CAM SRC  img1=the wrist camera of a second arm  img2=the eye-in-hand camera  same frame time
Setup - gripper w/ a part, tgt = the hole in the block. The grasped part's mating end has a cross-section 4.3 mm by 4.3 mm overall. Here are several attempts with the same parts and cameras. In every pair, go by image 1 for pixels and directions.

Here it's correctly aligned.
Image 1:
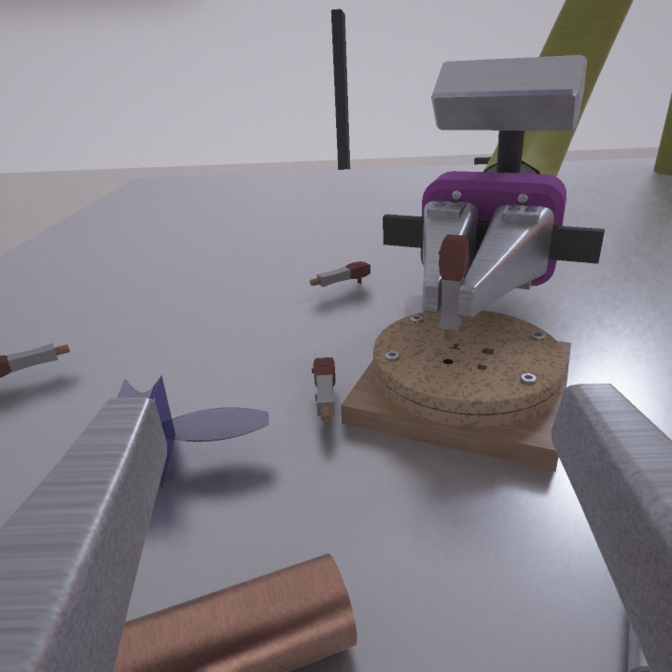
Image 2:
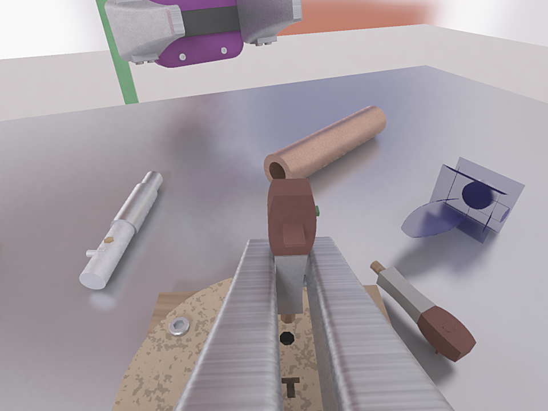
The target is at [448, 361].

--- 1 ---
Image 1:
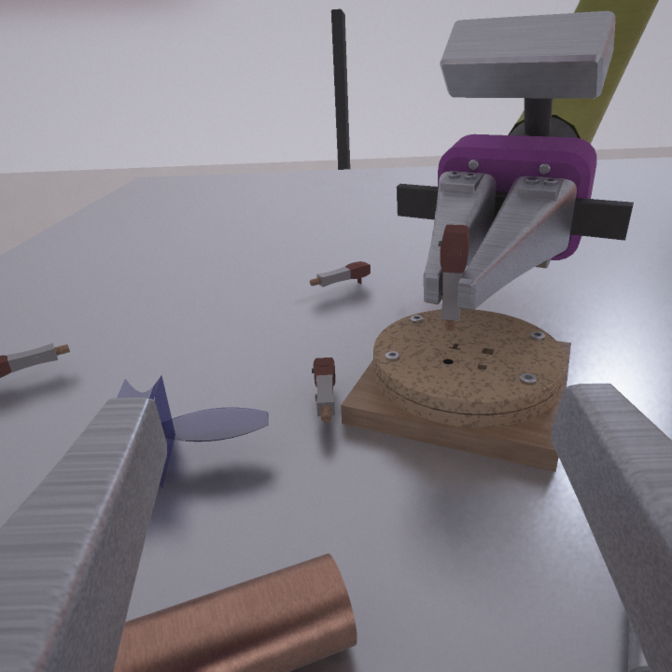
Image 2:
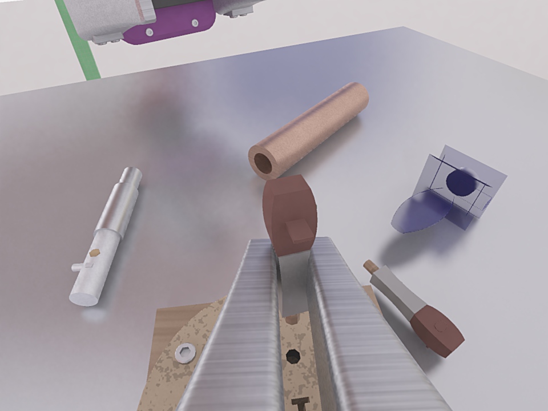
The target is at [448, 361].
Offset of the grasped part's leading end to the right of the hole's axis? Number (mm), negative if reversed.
0
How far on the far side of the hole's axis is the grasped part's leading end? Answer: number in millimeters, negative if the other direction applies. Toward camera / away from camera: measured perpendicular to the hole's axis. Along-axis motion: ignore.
-4
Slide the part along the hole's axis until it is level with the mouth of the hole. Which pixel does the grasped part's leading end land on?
[447, 366]

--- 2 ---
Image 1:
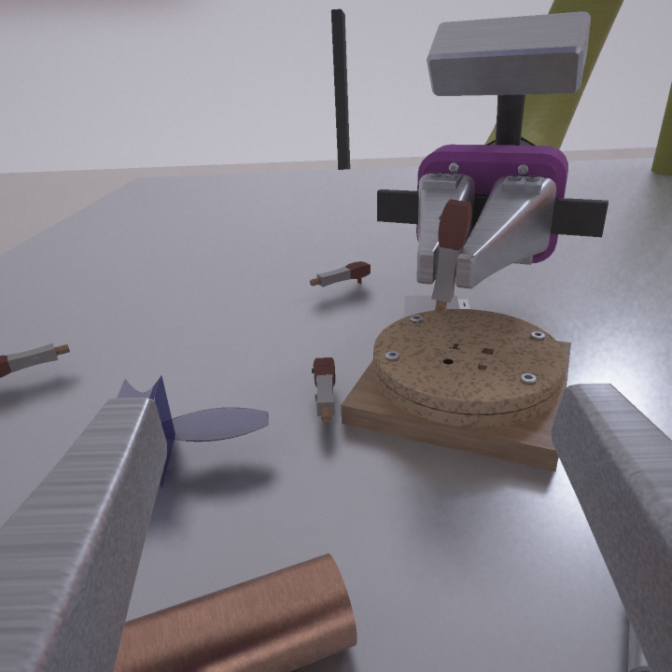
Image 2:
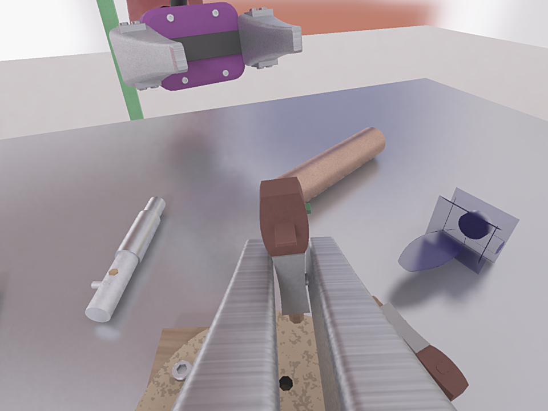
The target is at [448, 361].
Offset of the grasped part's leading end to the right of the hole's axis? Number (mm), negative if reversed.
-4
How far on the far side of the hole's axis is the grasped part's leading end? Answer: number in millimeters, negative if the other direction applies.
-6
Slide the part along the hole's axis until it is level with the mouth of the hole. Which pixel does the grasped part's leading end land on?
[437, 367]

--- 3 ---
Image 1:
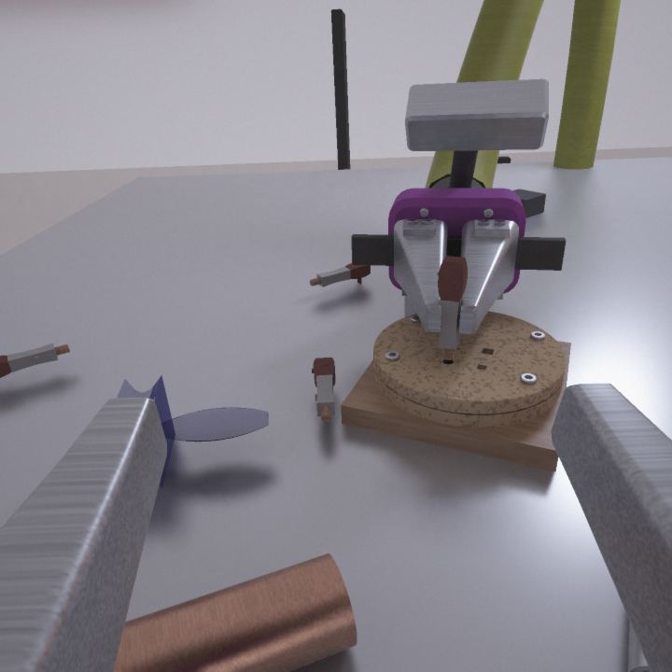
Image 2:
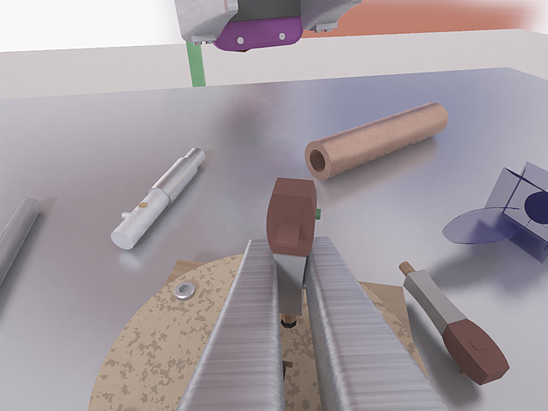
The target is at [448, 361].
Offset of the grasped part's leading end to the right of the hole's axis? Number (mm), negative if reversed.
0
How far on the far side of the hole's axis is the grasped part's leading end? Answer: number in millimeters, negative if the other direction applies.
0
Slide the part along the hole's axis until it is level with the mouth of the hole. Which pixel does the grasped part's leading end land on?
[448, 361]

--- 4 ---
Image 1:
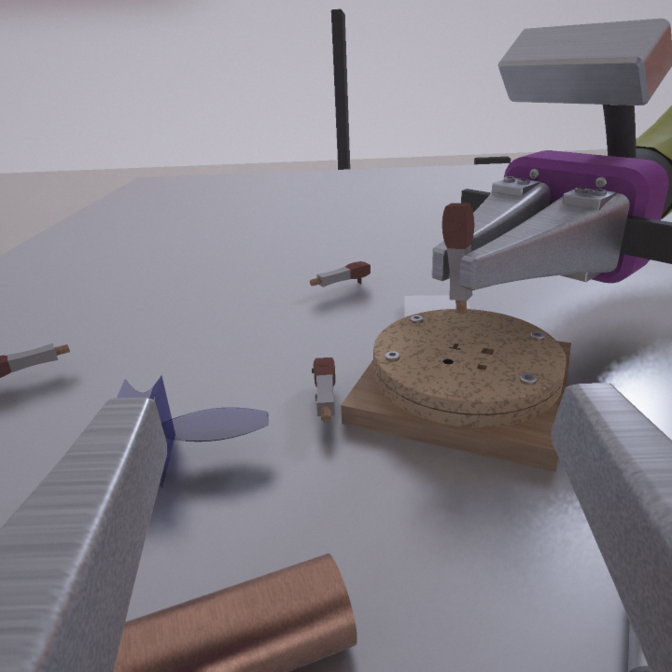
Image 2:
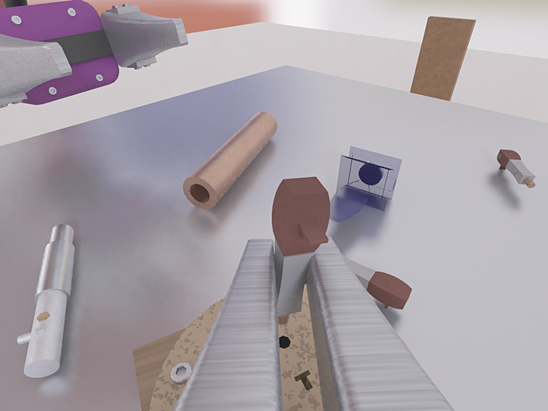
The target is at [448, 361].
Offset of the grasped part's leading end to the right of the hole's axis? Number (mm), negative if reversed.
4
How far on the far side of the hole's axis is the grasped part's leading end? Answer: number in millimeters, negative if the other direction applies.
4
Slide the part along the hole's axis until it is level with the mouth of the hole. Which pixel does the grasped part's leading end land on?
[458, 357]

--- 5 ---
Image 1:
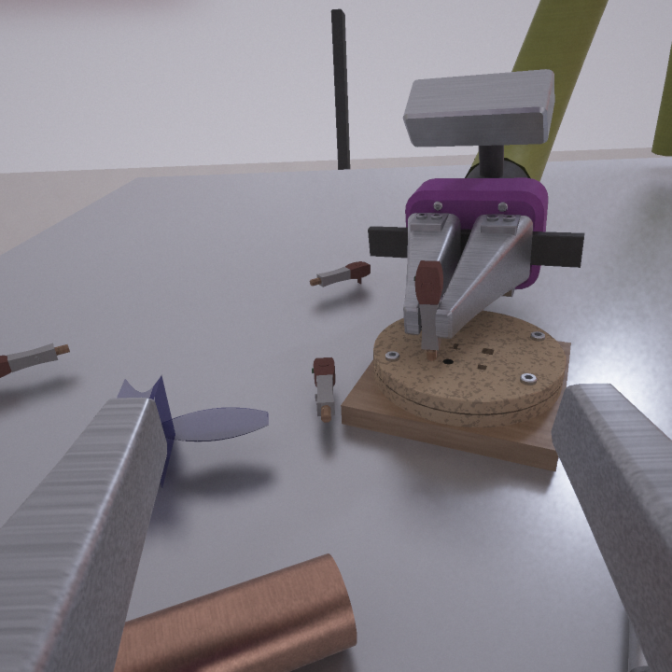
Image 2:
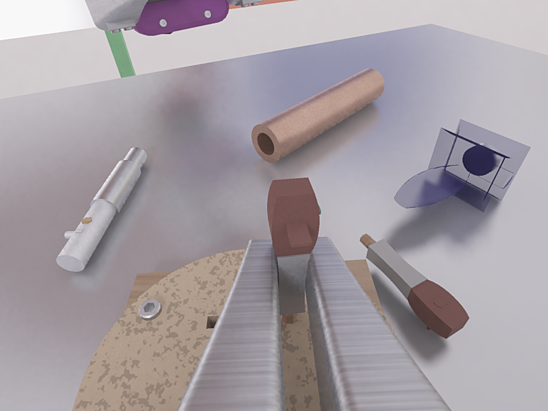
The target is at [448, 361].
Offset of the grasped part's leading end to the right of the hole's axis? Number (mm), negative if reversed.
-7
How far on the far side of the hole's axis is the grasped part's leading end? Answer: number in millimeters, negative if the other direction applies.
2
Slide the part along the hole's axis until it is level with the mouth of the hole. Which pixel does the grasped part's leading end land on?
[431, 358]
